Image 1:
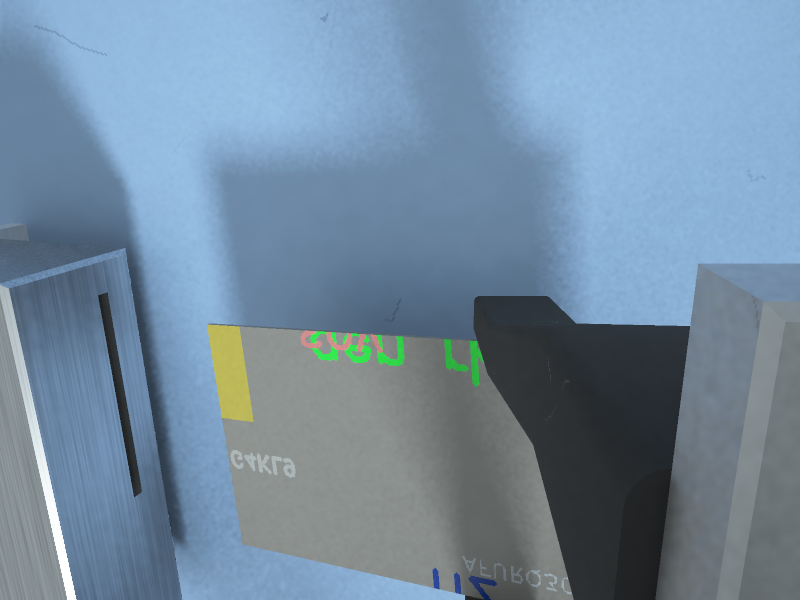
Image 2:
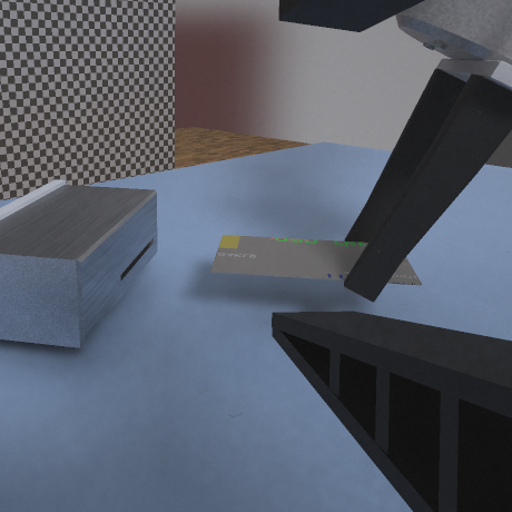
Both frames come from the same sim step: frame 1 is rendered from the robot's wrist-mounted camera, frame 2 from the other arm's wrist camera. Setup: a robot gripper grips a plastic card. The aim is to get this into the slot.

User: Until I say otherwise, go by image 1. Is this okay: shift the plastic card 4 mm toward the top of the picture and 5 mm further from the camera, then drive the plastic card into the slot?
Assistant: No. Tilt the plastic card's tail end 2.7 degrees toward the bottom of the picture, pivoting on its leading end. Then make that move, and guide it straight in.
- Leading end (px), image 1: [226, 438]
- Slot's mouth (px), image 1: [121, 398]
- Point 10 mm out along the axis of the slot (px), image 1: [150, 404]
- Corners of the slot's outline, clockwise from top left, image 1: [98, 295], [107, 292], [142, 491], [134, 497]
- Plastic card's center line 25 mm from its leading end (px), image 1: [320, 452]
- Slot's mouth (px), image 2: [138, 257]
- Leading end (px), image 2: [217, 251]
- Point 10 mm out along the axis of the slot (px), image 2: [158, 259]
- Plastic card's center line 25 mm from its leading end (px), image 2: [271, 254]
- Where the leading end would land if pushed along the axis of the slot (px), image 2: [137, 245]
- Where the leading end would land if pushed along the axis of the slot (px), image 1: [102, 412]
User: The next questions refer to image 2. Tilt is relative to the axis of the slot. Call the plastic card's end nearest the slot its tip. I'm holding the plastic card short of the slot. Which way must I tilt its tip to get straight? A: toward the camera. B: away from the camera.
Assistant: B
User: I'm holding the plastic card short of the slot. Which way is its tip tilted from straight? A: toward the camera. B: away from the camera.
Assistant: A
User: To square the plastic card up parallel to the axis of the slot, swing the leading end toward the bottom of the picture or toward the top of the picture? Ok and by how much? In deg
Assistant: 1.0 degrees up
